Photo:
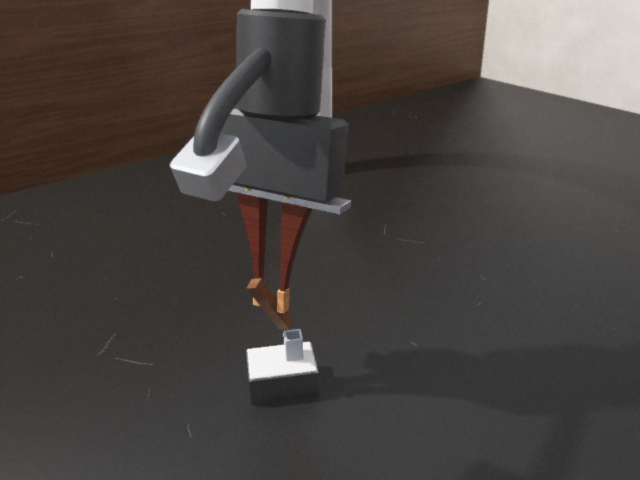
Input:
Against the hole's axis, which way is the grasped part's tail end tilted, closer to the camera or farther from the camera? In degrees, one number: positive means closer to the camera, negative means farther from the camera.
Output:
+5

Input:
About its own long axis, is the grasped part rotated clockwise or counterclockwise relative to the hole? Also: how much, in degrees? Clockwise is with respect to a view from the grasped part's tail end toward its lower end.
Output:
Unclear from this view: probably between 53° clockwise and 21° clockwise. A closer look or another angle would help.

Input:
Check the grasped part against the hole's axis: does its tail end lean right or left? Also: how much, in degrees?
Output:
28° left

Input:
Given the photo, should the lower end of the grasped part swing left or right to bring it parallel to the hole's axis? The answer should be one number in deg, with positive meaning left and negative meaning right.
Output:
+28

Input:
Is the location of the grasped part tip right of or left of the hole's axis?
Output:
Left

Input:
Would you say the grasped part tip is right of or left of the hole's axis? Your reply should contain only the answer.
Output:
Left

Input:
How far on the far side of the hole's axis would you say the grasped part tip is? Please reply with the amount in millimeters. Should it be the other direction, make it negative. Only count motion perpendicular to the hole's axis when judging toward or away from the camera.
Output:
+1.9
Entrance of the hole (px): [292, 335]
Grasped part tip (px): [286, 324]
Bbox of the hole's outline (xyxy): [285, 330, 300, 339]
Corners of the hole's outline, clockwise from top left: [285, 331], [298, 330], [300, 338], [287, 339]
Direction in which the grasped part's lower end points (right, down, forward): [0.48, 0.71, 0.52]
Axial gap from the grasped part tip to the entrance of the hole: 9.9 mm
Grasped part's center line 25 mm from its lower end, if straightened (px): [285, 299]
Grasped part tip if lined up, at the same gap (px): [292, 325]
